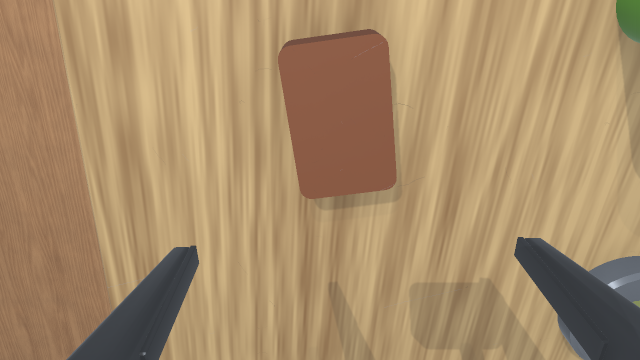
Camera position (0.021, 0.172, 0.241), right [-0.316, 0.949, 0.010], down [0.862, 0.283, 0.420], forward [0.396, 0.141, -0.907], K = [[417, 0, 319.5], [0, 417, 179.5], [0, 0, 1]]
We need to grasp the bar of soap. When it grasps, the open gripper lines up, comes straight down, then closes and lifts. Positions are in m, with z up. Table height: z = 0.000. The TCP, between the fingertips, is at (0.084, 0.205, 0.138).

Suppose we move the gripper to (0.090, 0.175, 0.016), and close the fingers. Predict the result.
A finger hits the bar of soap on the way in.

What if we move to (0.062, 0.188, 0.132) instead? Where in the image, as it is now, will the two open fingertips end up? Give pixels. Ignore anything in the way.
(159, 164) and (490, 155)

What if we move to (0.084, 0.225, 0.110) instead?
(272, 222) and (528, 215)
